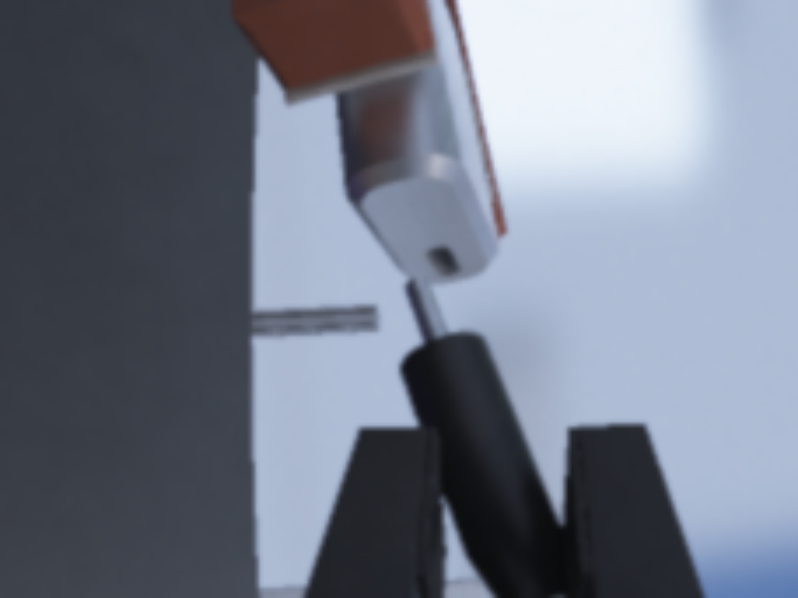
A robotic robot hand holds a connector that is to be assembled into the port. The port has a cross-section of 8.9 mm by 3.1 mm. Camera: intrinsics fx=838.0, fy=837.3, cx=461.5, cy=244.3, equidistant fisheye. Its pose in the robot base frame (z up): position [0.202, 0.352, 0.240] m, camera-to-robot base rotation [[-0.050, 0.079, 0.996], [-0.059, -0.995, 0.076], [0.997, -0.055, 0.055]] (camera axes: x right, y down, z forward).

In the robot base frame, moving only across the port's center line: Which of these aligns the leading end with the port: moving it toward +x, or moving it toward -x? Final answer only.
+x
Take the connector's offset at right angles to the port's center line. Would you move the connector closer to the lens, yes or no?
No
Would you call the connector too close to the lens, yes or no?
Yes
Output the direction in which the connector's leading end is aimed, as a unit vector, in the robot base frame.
[0.41, 0.87, -0.26]
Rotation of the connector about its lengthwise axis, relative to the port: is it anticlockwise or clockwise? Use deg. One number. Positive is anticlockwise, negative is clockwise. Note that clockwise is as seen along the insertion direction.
-8
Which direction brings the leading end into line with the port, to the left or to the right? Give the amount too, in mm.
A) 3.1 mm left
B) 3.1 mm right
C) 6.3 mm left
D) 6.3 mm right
B
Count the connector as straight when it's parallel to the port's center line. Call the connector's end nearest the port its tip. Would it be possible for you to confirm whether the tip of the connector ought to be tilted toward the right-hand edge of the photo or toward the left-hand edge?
It ought to be tilted toward the right-hand edge.
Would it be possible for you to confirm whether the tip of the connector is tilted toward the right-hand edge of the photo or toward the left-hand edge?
It is tilted toward the left-hand edge.
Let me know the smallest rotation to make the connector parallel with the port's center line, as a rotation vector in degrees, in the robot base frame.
[10, -4, 3]
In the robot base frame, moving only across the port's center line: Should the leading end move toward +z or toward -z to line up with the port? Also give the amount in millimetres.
4.2 mm +z
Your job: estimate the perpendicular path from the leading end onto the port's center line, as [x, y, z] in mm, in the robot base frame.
[17.5, -6.6, 4.2]
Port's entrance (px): (443, 262)
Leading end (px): (419, 294)
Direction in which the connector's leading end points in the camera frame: [-0.34, -0.82, 0.46]
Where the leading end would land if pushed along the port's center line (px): (403, 189)
